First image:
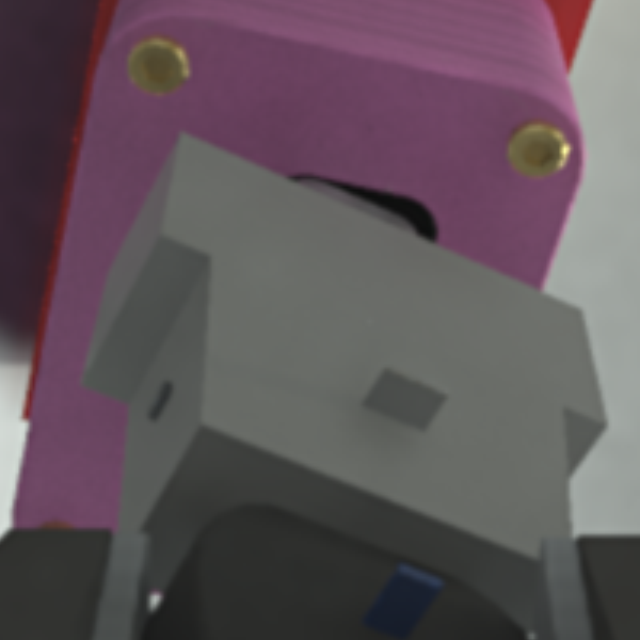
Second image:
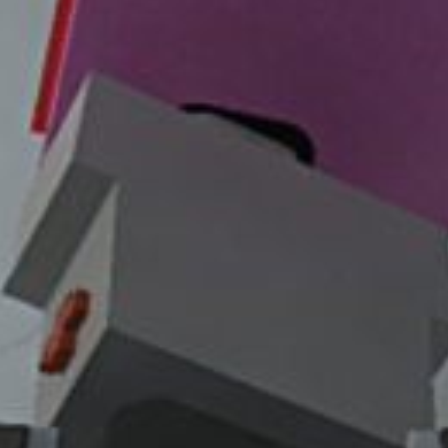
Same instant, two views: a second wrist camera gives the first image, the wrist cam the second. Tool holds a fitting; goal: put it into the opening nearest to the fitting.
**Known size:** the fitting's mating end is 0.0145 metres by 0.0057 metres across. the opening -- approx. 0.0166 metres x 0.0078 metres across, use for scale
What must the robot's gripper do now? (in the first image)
Turn the fitting 13° counterclockwise, as seen from its back end. Then slide it straight in.
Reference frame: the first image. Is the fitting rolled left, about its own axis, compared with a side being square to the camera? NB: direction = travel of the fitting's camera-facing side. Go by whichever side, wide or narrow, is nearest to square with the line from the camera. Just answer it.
No
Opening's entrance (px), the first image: (349, 223)
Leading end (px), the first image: (347, 221)
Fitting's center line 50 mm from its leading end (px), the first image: (344, 589)
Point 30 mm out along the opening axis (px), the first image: (347, 414)
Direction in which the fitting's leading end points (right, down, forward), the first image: [0.00, -0.46, 0.89]
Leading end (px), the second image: (238, 150)
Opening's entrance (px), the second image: (236, 146)
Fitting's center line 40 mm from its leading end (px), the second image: (234, 390)
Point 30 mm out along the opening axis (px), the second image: (234, 313)
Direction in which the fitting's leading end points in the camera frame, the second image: [0.01, -0.45, 0.89]
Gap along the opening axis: 0.2 mm
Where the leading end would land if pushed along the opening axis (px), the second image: (238, 149)
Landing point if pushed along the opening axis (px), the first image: (347, 220)
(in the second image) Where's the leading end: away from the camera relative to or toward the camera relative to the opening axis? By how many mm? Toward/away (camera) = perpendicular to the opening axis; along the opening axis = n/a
Away, 0.4 mm
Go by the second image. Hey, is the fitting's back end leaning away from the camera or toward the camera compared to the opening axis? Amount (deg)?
0°
